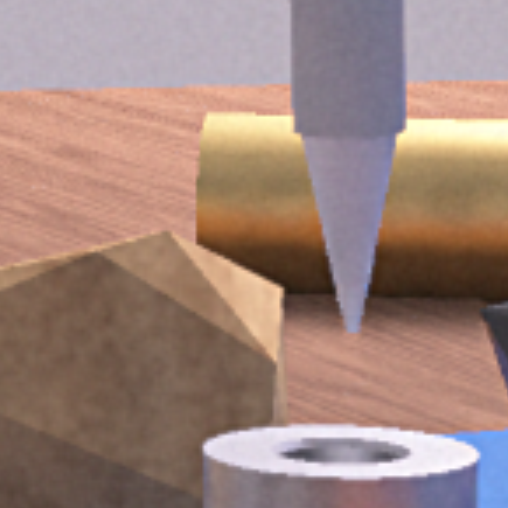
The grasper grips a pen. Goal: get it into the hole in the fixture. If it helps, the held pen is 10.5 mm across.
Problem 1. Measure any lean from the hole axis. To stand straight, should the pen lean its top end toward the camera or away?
away
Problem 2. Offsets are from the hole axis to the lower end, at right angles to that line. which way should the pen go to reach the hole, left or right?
left
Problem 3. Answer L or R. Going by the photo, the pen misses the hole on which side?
R
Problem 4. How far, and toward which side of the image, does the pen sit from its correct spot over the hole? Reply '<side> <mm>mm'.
right 0.9mm
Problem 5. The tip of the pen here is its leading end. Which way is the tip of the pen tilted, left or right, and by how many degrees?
Right, 2 degrees
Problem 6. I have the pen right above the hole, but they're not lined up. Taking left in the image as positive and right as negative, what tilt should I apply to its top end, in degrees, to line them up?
-2°
